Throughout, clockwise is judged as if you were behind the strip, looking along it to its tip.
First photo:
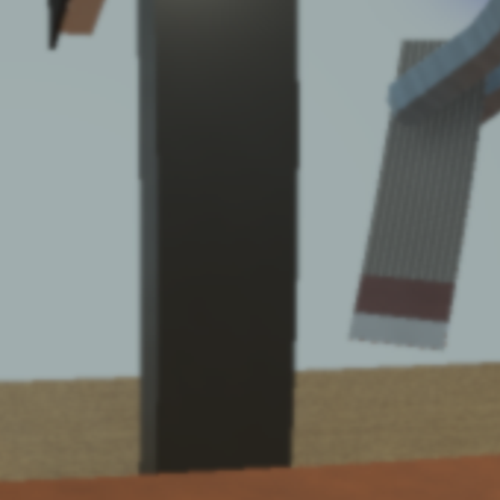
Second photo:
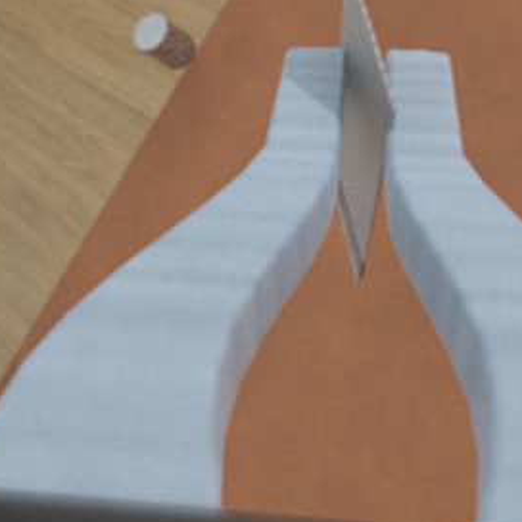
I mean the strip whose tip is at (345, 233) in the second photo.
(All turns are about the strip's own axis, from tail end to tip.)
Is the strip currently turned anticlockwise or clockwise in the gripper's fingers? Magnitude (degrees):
17° anticlockwise
